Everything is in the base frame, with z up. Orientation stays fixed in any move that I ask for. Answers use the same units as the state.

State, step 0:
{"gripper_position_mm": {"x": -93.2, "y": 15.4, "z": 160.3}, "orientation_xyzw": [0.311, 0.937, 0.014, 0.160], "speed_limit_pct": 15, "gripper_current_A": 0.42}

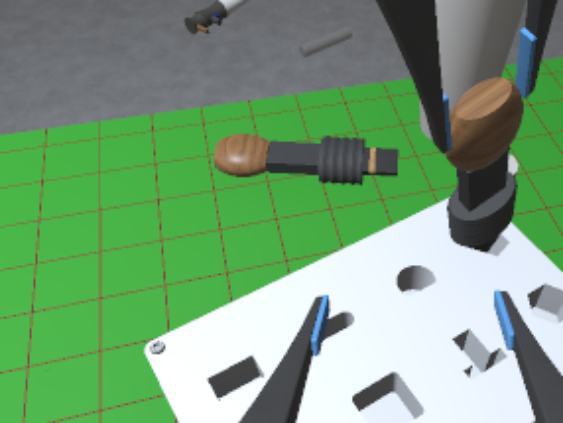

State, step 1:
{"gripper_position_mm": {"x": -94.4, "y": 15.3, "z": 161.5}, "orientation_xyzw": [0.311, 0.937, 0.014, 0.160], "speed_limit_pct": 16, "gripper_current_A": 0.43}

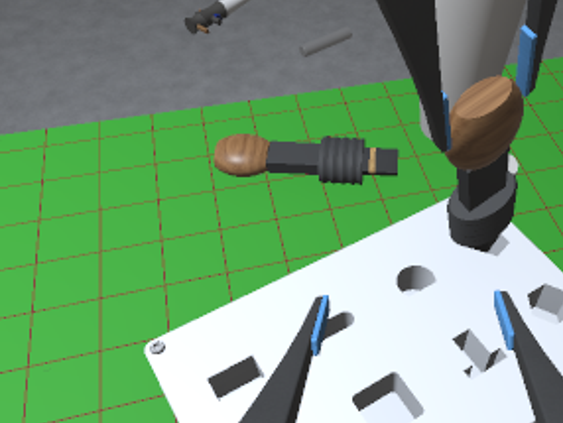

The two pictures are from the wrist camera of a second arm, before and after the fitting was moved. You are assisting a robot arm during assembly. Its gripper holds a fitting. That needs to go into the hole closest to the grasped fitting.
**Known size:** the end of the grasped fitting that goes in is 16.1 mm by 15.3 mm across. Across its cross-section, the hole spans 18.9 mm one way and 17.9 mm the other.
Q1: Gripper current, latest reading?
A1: 0.43 A
